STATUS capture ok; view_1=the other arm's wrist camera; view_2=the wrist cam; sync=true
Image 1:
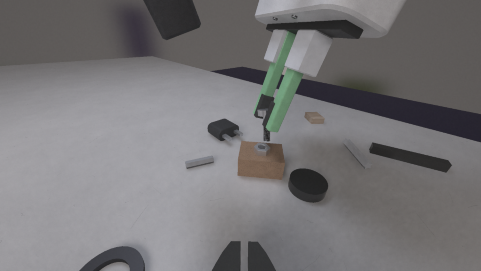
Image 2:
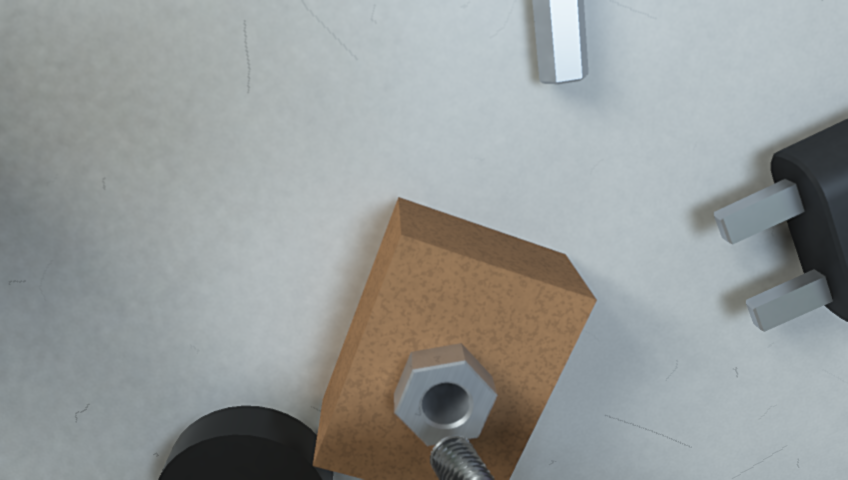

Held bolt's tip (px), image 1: (266, 140)
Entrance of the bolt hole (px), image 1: (262, 146)
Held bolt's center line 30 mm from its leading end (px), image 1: (266, 114)
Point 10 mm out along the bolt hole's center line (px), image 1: (262, 139)
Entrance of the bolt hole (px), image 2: (446, 405)
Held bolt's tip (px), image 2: (450, 453)
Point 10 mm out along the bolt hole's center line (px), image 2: (451, 438)
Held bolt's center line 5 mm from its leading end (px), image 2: (461, 471)
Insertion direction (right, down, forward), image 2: [-0.05, -0.34, 0.94]
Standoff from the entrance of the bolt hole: 7.3 mm
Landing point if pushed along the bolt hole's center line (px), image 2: (447, 429)
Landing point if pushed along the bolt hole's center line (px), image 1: (266, 146)
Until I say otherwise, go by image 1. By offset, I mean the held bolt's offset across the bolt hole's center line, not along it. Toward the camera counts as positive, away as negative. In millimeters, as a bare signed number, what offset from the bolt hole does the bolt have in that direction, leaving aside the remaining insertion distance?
-2.2
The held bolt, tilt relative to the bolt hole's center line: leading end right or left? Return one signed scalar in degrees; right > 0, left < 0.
6
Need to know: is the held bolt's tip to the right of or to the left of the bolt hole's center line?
Right
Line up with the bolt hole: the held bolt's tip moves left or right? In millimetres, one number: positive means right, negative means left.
-4.5
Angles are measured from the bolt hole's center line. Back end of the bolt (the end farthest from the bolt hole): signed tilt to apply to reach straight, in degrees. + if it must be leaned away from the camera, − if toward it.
-14°
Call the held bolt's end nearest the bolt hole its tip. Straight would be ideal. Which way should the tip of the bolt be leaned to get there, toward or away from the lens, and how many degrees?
Away from the lens, 14°
